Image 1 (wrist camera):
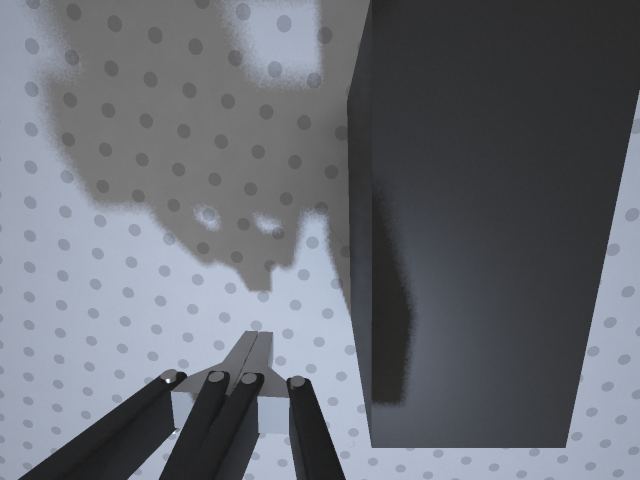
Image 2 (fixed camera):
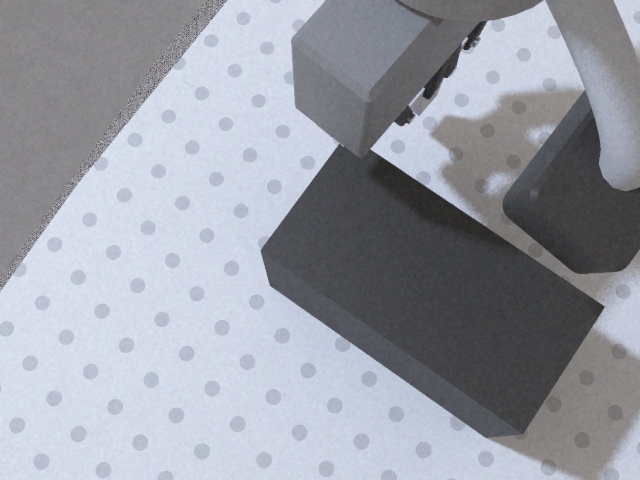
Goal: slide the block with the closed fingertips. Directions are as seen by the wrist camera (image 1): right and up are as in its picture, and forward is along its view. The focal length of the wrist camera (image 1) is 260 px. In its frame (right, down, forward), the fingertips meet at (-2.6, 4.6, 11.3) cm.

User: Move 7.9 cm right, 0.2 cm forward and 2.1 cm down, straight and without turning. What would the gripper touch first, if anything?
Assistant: The block

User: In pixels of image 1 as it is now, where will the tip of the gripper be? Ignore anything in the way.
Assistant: (439, 391)
